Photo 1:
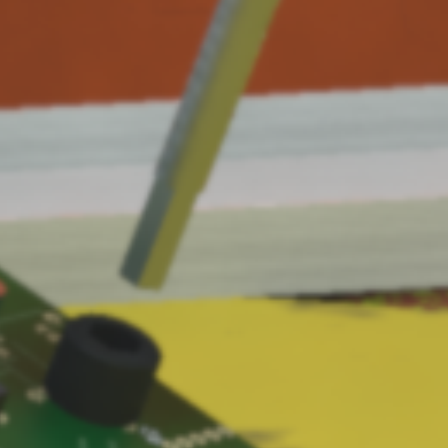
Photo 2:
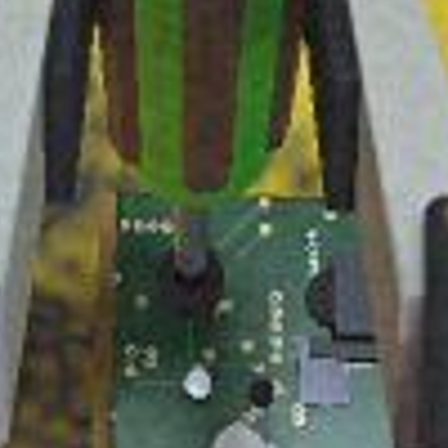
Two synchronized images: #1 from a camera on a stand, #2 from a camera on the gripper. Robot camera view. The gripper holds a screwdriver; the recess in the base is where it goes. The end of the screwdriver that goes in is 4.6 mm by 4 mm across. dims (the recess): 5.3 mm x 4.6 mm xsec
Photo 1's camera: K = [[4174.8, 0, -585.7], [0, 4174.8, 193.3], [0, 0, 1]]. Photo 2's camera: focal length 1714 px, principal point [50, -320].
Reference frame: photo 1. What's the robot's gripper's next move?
It's lined up and straight, so push it straight in.
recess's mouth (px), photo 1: [115, 337]
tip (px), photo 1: [140, 279]
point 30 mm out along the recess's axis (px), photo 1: [233, 38]
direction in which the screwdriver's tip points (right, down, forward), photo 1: [-0.25, 0.86, 0.45]
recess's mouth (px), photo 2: [191, 274]
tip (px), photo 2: [190, 260]
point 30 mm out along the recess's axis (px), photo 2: [192, 206]
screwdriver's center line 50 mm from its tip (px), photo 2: [193, 132]
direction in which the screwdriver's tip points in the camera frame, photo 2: [0.06, 0.56, 0.83]
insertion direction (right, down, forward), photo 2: [0.06, 0.56, 0.82]
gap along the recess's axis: 6 mm
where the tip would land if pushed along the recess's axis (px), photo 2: [190, 273]
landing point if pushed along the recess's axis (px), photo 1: [117, 338]
